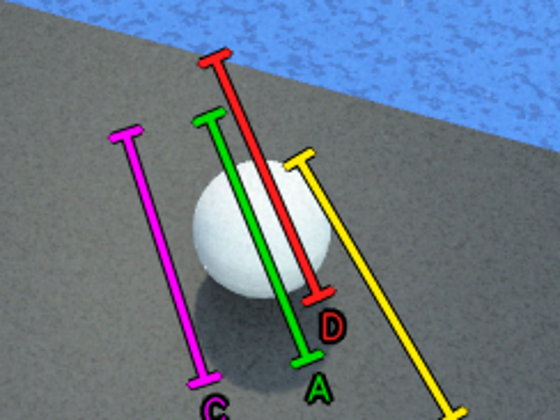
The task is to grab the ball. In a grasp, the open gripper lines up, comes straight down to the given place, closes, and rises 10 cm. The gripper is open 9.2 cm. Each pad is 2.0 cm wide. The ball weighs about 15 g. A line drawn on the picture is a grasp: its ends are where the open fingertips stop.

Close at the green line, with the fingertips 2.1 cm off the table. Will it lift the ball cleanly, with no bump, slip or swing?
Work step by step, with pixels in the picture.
Open fingertips: (209, 116) and (307, 359)
Way in: clear.
The fingers overlap it by 1.6 cm from their tips.
Width at the pads: 3.4 cm
Once gripped, the pads press on it about 10° from head-on.
Weight: about 15 g
Center of mass: (261, 229), 0.3 cm horizontally from the middle of where it's gripped
The pads can hold that.
Answer: Yes.
